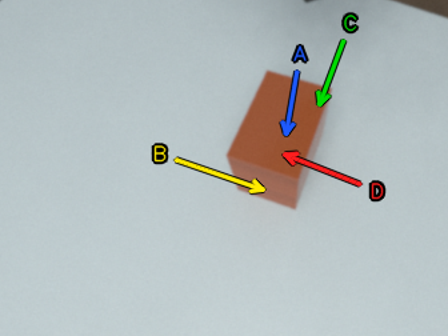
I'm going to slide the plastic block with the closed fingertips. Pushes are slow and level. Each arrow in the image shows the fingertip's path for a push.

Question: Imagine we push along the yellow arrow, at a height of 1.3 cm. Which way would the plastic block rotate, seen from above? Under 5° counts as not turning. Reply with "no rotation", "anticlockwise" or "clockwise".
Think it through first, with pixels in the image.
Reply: The push goes from (176, 159) to (262, 189).
In the image, it goes mostly right.
The center of mass is at (281, 142). Projected to the push's height, it's at (281, 151).
The push's line passes below the center of mass.
Pushing right, below the center of mass, turns it counterclockwise.
Answer: anticlockwise
